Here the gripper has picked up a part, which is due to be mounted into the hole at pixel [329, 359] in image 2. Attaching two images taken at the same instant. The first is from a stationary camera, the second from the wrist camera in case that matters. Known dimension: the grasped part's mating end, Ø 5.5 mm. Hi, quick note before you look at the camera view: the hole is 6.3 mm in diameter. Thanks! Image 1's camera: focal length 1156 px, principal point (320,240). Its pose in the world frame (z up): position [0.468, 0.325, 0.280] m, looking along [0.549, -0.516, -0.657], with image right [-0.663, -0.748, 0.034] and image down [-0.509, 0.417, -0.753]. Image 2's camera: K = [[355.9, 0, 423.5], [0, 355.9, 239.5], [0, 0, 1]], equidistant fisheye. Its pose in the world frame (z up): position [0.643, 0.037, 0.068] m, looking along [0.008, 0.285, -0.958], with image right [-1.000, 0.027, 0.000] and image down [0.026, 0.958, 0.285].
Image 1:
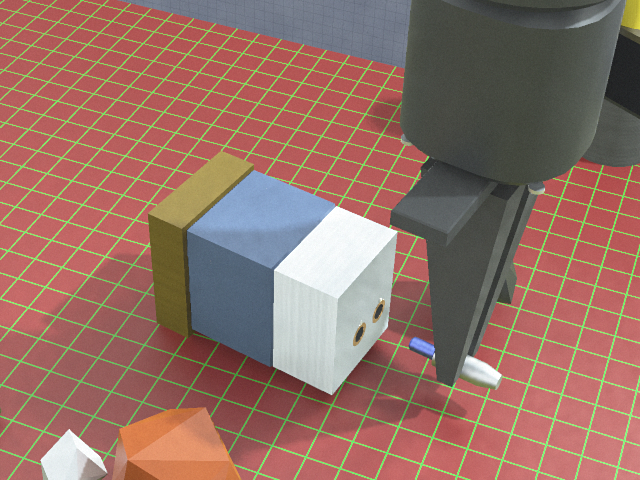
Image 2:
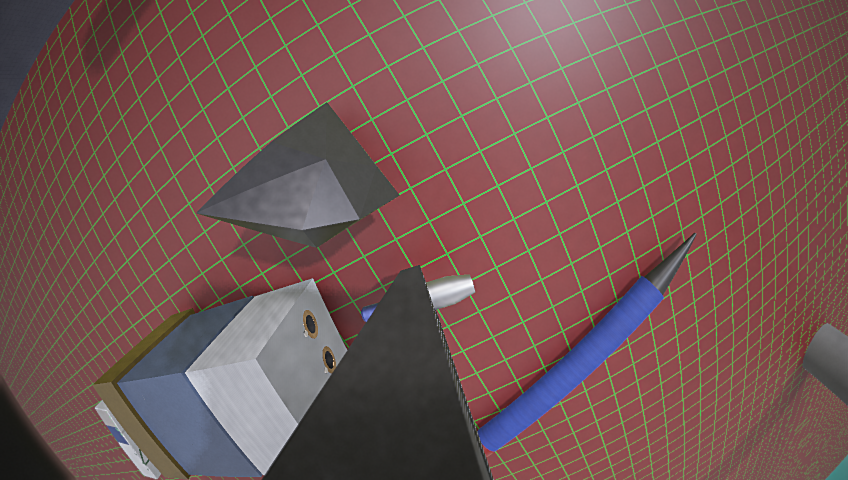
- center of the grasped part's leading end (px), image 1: (411,342)
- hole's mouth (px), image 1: (359,334)
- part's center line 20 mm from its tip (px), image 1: (458,364)
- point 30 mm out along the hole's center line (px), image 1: (430,367)
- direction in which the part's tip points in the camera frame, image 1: [-0.85, -0.37, 0.38]
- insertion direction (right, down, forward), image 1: [-0.85, -0.37, 0.38]
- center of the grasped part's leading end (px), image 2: (363,315)
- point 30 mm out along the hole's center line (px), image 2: (413,338)
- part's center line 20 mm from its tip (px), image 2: (422,298)
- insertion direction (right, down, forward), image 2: [-0.95, 0.30, 0.09]
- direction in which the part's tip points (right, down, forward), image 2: [-0.95, 0.30, 0.09]
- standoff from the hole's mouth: 16.5 mm
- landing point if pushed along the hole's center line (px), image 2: (318,327)
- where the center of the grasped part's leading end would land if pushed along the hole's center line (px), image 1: (372,325)
